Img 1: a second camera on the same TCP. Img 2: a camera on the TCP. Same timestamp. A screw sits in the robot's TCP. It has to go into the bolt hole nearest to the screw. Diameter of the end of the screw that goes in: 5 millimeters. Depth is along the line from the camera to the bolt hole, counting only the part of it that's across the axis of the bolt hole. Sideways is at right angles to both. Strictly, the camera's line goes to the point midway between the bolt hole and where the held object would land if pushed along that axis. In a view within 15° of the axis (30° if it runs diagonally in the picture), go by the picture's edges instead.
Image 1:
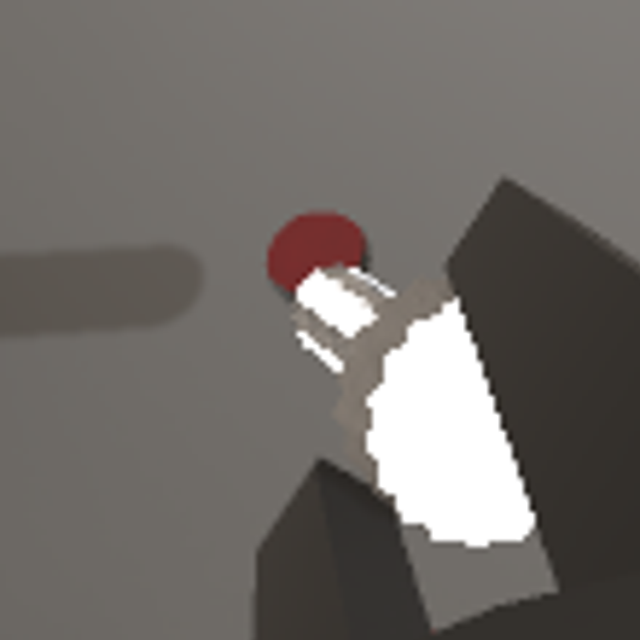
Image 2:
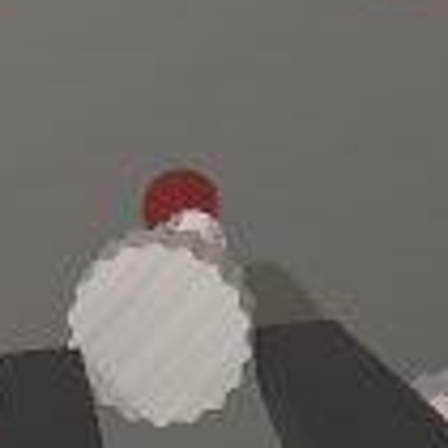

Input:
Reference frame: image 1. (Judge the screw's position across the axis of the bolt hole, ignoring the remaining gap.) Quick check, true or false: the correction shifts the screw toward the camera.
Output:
False
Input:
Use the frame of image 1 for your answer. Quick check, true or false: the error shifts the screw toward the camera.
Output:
True
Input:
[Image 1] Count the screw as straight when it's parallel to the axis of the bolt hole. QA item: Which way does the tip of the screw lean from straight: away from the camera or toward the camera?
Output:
The tip leans 6.9° away from the camera.
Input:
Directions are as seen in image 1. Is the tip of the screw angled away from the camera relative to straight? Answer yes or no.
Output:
yes
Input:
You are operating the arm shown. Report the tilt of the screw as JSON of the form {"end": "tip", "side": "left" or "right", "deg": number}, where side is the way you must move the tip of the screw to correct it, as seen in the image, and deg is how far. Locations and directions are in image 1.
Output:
{"end": "tip", "side": "right", "deg": 11.5}
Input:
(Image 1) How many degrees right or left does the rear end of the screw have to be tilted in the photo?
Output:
11.5° left.
